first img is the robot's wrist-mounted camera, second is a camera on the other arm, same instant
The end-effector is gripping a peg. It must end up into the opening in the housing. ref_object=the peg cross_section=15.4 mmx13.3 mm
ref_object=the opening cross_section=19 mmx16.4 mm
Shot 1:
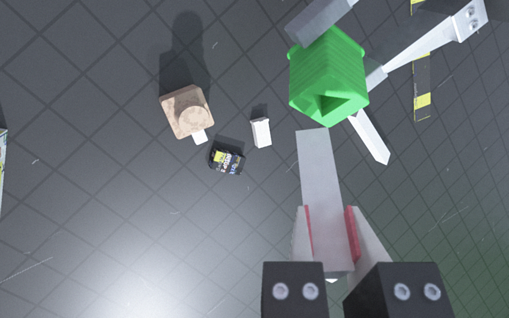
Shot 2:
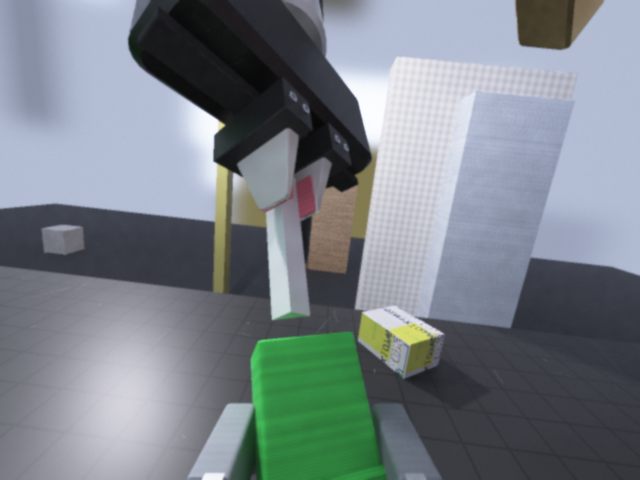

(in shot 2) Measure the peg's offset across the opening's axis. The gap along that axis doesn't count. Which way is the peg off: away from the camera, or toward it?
away
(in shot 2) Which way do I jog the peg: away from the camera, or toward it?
toward
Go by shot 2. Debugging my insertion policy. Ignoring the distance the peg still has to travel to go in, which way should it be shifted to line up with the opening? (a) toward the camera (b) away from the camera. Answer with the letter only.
a
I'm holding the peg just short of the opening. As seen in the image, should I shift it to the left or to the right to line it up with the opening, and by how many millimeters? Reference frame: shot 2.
To the right, 1.5 mm
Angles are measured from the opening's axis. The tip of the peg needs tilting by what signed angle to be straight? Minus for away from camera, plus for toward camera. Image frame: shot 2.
+7°
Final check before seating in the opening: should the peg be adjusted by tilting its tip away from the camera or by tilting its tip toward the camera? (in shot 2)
It should be adjusted by tilting its tip 7° toward the camera.
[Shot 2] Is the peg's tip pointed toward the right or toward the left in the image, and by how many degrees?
Toward the left, 2°
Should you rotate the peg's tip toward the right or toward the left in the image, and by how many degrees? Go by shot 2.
Toward the right, 2°
